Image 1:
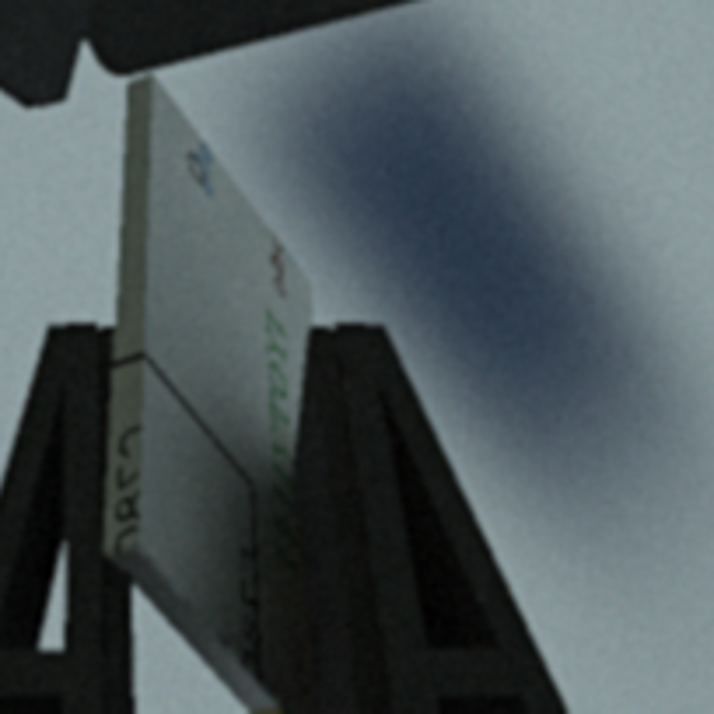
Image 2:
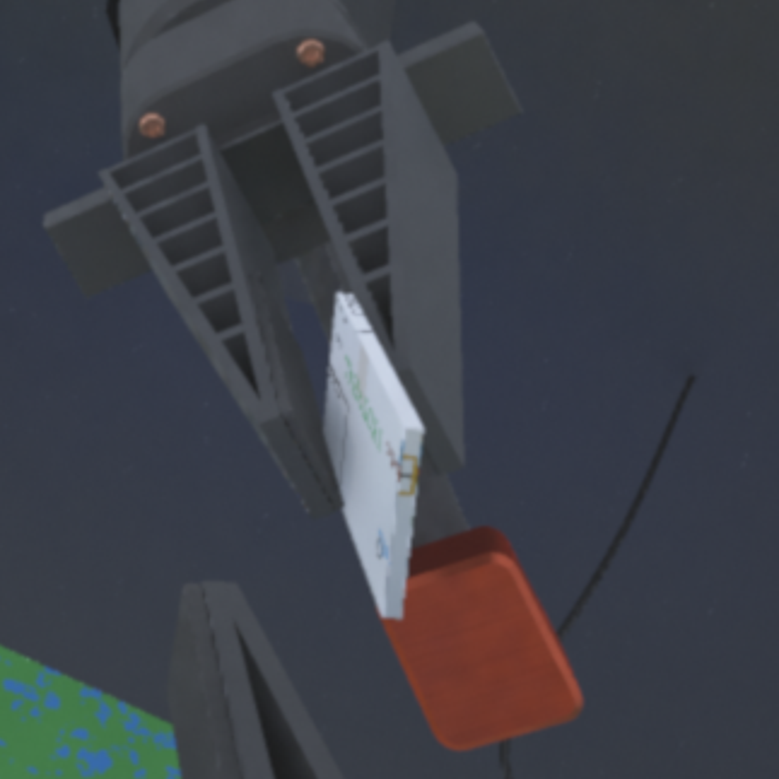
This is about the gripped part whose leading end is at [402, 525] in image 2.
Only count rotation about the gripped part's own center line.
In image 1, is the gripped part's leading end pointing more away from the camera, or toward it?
away
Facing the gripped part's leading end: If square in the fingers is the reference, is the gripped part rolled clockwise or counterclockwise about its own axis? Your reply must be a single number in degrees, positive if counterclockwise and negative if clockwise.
-31
